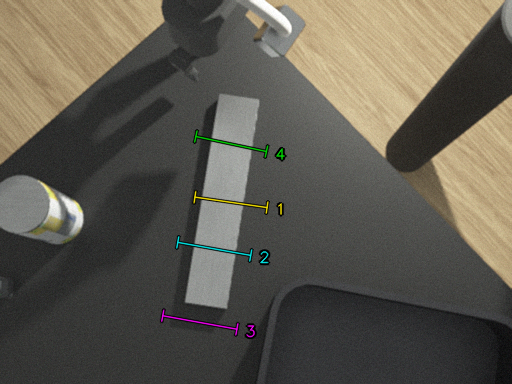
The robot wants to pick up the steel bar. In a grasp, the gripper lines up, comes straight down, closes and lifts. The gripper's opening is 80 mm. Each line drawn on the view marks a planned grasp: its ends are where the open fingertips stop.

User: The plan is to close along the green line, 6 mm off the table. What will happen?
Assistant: It swings in the fingers, since they grip too far from its center of mass.
